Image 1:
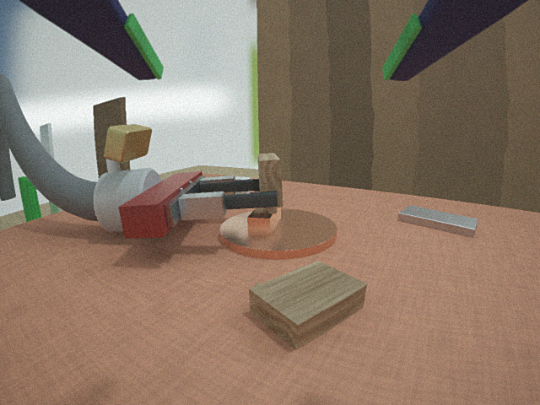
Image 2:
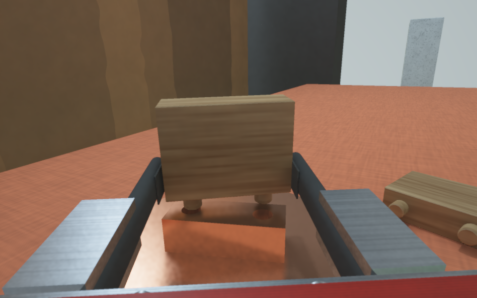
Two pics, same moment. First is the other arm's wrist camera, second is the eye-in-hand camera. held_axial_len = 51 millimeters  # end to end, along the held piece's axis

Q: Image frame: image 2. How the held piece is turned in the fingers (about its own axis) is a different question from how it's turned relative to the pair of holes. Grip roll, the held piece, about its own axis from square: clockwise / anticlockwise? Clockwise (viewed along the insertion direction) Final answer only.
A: Anticlockwise
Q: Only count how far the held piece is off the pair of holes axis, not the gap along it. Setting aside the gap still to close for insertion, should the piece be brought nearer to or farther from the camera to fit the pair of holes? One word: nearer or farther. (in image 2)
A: nearer
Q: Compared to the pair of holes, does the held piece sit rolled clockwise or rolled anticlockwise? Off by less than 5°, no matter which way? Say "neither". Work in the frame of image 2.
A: Anticlockwise
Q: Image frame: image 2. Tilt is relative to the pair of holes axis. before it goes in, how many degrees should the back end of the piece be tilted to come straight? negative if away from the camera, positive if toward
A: -3°
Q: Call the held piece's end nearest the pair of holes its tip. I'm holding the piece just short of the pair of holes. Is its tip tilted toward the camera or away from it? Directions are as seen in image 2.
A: Away from the camera.
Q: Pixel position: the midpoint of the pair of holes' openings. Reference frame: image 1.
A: (265, 209)
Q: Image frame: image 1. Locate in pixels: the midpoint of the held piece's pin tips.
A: (271, 207)
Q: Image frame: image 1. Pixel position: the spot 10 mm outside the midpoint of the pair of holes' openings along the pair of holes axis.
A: (265, 199)
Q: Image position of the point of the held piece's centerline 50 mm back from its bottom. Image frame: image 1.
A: (267, 157)
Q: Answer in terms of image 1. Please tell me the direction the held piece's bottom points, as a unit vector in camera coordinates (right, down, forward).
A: [0.06, 0.96, 0.27]
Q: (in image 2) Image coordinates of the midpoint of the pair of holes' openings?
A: (226, 211)
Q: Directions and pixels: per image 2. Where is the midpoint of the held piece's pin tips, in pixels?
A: (228, 202)
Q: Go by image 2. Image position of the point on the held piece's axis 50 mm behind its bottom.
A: (225, 101)
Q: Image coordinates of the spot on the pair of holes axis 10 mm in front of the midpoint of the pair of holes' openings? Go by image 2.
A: (225, 192)
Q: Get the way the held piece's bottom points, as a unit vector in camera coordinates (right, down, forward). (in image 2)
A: [0.02, 0.94, 0.34]
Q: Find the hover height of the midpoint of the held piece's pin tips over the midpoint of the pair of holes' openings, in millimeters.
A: 2 mm
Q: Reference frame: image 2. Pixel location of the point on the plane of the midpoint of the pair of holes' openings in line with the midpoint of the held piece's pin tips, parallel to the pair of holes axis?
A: (228, 206)
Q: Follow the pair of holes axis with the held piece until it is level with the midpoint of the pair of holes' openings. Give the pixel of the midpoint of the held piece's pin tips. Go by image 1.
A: (271, 209)
